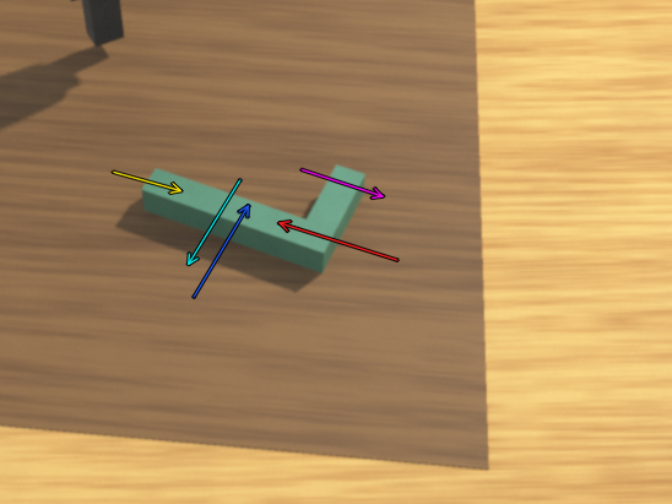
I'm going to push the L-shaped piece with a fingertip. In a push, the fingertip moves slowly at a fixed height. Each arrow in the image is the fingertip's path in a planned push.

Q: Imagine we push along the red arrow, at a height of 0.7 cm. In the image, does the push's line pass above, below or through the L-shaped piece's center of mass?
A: Through it

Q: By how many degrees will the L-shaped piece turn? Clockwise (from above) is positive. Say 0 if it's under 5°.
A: 0
